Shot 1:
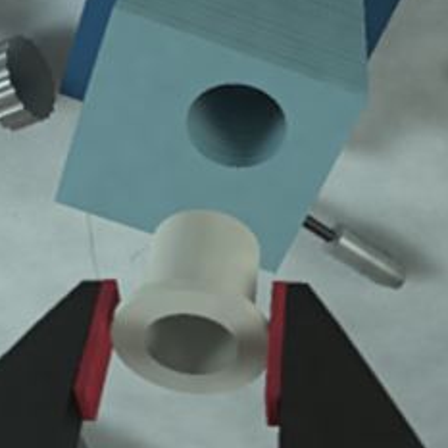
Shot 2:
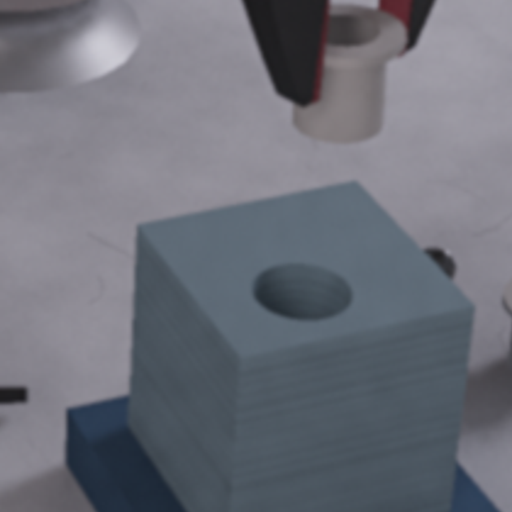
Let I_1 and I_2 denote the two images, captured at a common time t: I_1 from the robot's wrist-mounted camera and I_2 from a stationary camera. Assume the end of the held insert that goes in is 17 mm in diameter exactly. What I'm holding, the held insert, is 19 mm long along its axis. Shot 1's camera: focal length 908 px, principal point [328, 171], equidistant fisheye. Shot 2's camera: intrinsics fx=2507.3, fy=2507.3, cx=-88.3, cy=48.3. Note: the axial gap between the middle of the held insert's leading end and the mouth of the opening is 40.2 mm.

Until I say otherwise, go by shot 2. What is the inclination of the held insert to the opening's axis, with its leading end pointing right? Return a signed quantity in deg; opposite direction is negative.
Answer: 2
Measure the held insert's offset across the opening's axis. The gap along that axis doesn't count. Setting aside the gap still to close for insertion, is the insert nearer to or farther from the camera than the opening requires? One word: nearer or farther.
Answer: nearer
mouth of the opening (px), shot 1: [236, 126]
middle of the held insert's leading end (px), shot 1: [205, 250]
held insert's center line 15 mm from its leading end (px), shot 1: [194, 323]
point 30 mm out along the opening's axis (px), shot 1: [220, 228]
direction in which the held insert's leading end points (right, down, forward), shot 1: [0.02, -0.63, 0.77]
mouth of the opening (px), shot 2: [302, 291]
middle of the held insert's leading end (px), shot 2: [337, 121]
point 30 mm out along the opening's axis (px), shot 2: [312, 161]
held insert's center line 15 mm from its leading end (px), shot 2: [341, 50]
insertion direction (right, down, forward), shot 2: [0.01, 0.87, 0.49]
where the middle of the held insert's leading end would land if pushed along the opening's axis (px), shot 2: [322, 298]
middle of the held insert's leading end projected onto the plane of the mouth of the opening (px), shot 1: [230, 108]
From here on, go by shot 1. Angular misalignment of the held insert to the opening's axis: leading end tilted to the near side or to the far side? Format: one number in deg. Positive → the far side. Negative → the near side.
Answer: -2
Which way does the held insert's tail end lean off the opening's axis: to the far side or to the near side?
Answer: far side
